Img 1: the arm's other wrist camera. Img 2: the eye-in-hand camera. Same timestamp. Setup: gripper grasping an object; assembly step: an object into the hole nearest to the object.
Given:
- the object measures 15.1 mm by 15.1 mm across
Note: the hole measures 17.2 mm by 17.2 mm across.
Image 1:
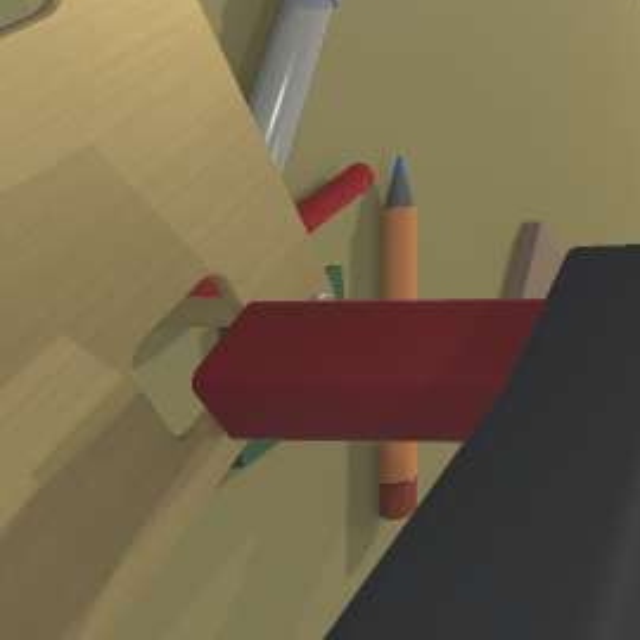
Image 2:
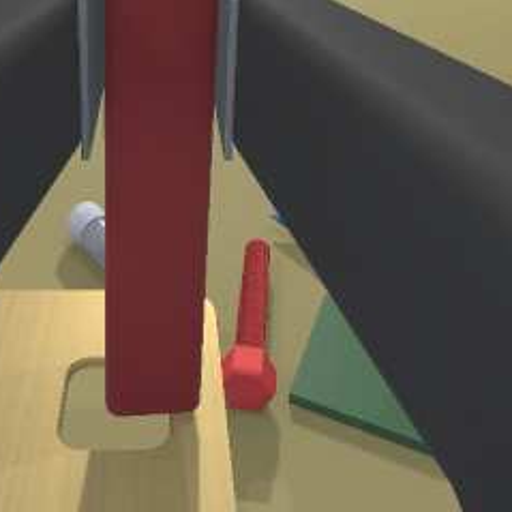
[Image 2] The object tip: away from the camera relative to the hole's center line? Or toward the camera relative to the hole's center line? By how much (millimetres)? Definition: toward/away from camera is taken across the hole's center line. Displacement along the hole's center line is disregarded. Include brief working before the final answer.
Image 2: tip at (151, 376), hole at (116, 399)
Image 1: tip at (244, 368), hole at (201, 354)
Let g be the gap along the axis, d the offset away from image 2's camera, and s the offset to the right in image 2
s ≈ 5.6 mm
In image 2 it looks 3.1 mm out along the axis: 0.69 g + 0.72 d - 0.02 s = 3.1
In image 1 it looks 2.1 mm across the axis (down is positive): -0.76 d + 0.65 s = 2.1
Solving: g = 2.5 mm, d = 2.0 mm
=> away, 2.0 mm
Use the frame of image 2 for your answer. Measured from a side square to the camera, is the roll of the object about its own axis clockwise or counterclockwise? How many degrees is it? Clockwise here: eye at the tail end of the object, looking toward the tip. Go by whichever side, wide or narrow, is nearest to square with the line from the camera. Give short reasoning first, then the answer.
Across its tip, its midline runs from (105, 379) to (196, 374)
Square to the camera, that would run from (105, 376) to (196, 377)
So it's rolled about 5° counterclockwise
=> counterclockwise, 5°
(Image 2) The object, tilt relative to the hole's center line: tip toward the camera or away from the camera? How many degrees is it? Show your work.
If it were straight, the object would be seen about 45° from end-on
It's seen about 44° from end-on
Its tail end leans 45 - 44 = 1° toward the camera, so its tip points away from the camera
=> away, 1°
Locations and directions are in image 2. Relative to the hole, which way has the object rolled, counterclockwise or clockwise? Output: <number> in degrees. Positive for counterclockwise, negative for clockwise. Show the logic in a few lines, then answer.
Across its tip, its midline runs from (105, 379) to (196, 374)
Matched to the hole, that would run from (105, 376) to (196, 377)
So it's rolled about 5° counterclockwise
=> 5
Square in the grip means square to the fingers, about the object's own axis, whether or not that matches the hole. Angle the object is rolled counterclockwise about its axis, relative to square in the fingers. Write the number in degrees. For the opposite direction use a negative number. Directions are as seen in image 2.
5
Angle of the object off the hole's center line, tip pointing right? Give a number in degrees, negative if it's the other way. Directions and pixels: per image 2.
0
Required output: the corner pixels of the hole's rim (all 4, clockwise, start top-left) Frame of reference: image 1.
(217, 266), (264, 349), (185, 449), (125, 360)
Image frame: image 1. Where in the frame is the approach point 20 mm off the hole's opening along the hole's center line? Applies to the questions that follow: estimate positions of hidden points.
(334, 352)
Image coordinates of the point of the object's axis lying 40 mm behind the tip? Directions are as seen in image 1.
(504, 369)
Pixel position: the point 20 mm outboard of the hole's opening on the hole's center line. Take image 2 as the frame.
(116, 297)
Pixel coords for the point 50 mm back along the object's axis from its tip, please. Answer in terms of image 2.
(156, 102)
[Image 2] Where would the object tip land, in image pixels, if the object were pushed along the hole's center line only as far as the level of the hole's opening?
(150, 388)
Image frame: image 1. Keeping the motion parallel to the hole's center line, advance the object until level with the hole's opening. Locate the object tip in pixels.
(228, 369)
